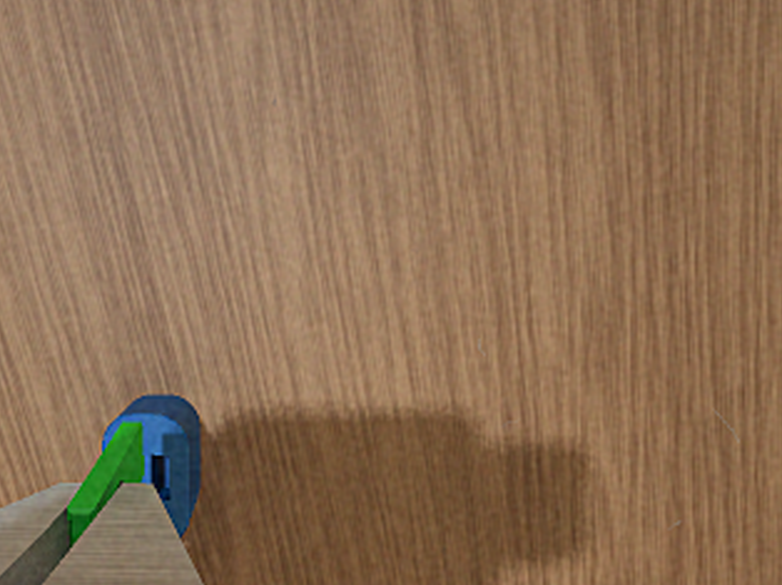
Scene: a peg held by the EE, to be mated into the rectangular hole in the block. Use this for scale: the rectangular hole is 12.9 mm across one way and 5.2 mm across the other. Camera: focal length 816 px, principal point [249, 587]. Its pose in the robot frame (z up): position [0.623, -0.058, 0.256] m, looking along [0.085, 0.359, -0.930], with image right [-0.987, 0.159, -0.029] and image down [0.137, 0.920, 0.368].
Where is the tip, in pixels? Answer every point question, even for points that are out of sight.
[134, 447]
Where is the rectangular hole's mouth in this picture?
[160, 478]
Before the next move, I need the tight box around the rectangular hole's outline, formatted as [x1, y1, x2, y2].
[150, 454, 170, 500]
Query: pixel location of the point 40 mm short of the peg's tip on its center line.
[105, 502]
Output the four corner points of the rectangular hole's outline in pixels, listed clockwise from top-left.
[150, 454], [169, 455], [170, 500], [151, 500]
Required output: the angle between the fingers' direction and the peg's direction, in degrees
0°
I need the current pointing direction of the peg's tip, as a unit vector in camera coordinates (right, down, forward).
[0.01, -0.41, 0.91]
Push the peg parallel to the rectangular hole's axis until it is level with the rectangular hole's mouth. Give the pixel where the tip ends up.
[152, 423]
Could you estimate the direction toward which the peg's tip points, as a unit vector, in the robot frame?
[0.01, -0.05, -1.00]
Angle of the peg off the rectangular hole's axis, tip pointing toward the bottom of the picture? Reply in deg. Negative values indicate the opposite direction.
-3
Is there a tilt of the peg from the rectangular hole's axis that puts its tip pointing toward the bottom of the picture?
no
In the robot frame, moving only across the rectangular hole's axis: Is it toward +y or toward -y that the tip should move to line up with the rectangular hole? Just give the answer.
+y
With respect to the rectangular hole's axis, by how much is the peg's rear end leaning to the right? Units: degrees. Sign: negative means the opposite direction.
+1
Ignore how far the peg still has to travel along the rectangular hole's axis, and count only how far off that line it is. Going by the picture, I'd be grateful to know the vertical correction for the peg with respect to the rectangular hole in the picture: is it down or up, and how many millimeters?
Down, 15.0 mm
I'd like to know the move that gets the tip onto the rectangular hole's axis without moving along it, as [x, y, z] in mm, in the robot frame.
[0.9, 15.1, 0.0]
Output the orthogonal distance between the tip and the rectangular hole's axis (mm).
15.1 mm
